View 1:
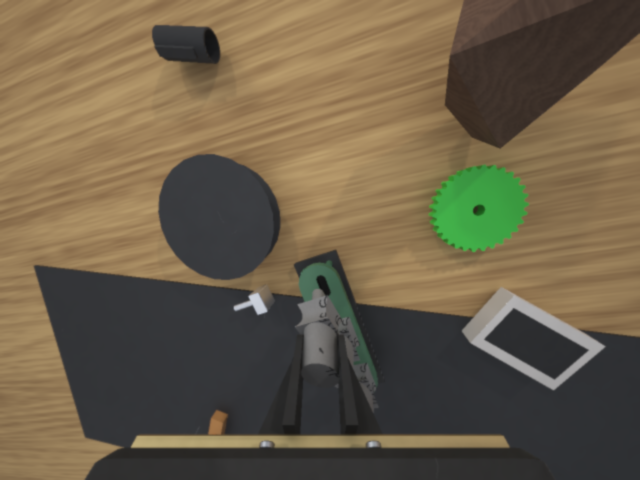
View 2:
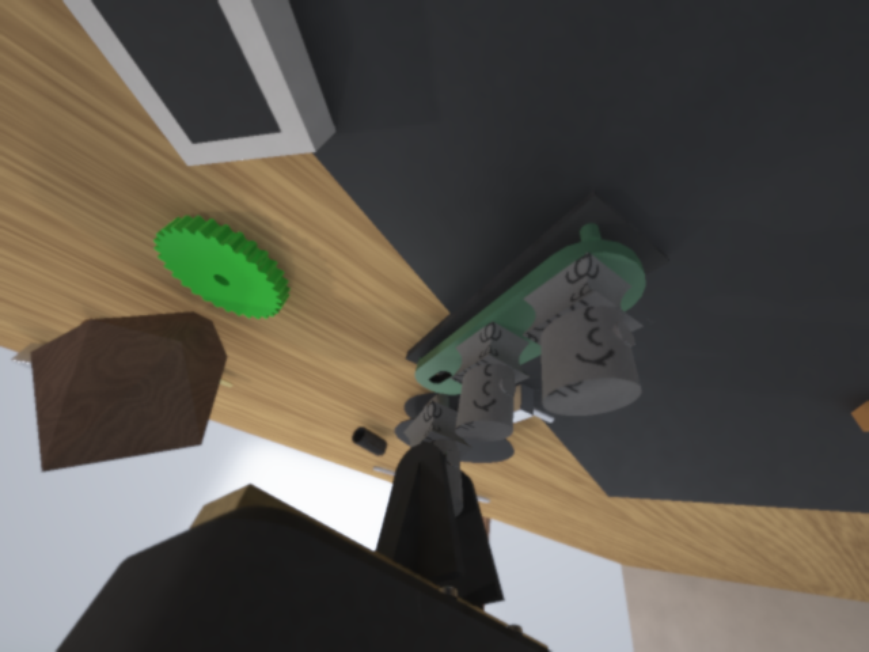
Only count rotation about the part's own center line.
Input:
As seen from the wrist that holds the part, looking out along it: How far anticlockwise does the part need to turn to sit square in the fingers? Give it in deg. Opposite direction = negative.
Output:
-24
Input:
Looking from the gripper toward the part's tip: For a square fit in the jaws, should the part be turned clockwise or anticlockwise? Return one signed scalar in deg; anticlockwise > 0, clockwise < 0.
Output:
-24
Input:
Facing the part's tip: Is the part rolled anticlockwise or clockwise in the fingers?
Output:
Clockwise
